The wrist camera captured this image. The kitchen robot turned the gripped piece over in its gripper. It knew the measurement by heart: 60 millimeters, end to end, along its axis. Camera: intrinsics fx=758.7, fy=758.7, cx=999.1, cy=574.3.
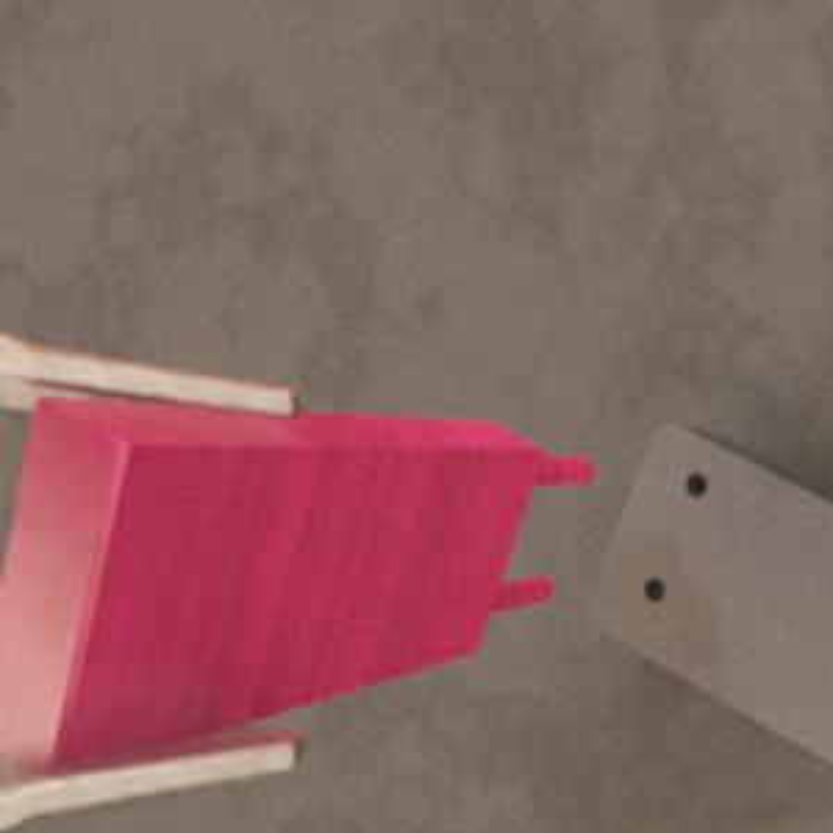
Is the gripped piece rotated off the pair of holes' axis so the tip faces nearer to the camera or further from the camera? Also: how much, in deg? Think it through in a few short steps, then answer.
Tip at x=564, y=529
50 mm back along its center line: x=186, y=580
If it were straight, that would be at x=151, y=525
The difference has a component of 27.5 px nearer to the camera
At about 8.01 px/mm, that's 27.5 / 8.01 = 3.4 mm
Its rear end leans asin(3.4 / 50) = 4° that way, so its tip points further from the camera
=> 4° further
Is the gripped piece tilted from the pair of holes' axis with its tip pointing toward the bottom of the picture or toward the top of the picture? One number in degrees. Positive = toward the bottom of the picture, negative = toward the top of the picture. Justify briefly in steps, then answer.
Tip at x=564, y=529
50 mm back along its center line: x=186, y=580
If it were straight, that would be at x=151, y=525
The difference has a component of 54.4 px toward the bottom of the picture
At about 10.74 px/mm, that's 54.4 / 10.74 = 5.1 mm
Its rear end leans asin(5.1 / 50) = 6° that way, so its tip points toward the top of the picture
=> -6
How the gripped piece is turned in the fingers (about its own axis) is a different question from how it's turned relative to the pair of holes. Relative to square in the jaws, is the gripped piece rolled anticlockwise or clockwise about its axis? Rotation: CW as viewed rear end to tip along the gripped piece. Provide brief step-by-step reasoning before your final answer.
Across its tip, its midline runs from x=540, y=598 to x=589, y=457
Square in the fingers, that would run from x=573, y=607 to x=555, y=450
So it's rolled about 27° clockwise
=> clockwise
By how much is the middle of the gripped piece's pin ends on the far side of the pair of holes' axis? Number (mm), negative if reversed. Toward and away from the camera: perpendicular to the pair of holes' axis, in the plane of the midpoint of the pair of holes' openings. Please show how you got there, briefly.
Tip at x=564, y=529, pair of holes at x=675, y=538
Gap along the axis ≈ 18.2 mm
Pushed straight in, it lands at x=642, y=530
Its miss has a component of 33.1 px further from the camera
Scale that way ≈ 4.9 px/mm
Offset = 33.1 / 4.9 = 6.8 mm
=> +6.8
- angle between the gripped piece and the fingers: 19°
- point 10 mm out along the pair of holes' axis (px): x=637, y=538
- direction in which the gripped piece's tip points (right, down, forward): [0.14, -0.15, 0.98]
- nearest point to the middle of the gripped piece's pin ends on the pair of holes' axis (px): x=601, y=538
